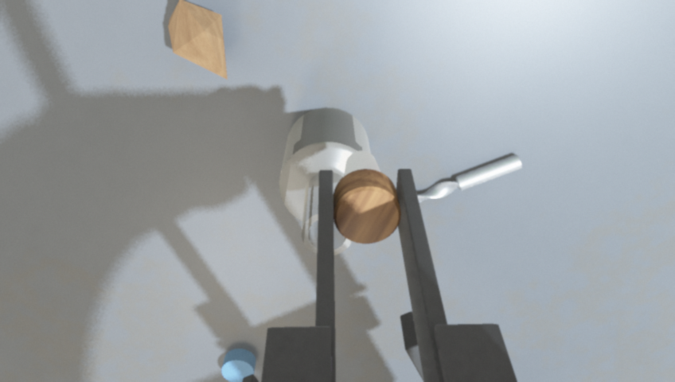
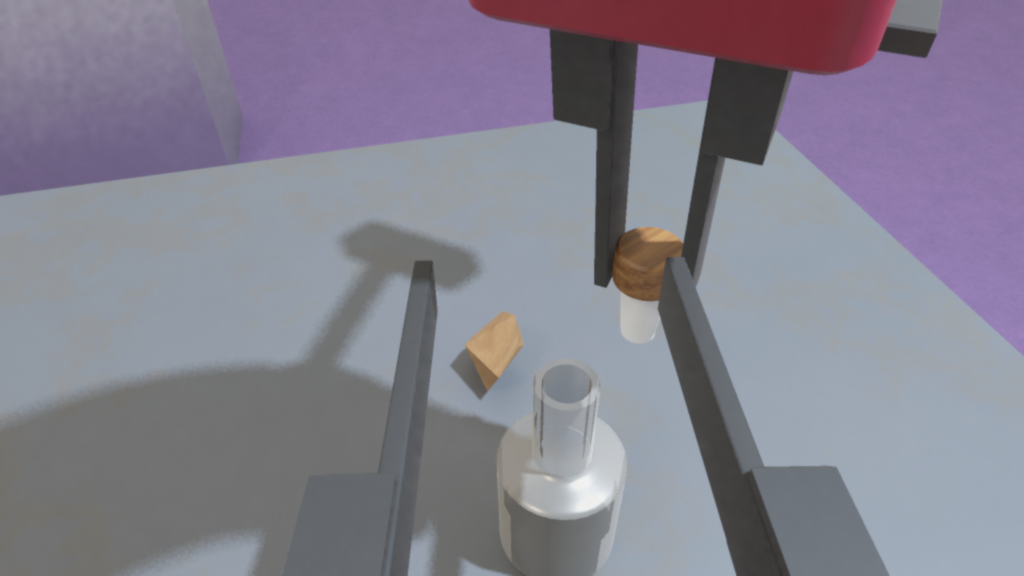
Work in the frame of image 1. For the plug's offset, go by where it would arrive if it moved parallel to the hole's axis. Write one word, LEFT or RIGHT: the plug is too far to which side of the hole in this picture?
RIGHT
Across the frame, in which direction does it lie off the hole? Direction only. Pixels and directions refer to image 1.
right
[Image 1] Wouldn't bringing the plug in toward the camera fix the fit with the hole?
No
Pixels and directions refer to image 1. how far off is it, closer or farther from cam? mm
closer, 33 mm
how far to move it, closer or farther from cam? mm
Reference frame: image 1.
farther, 33 mm
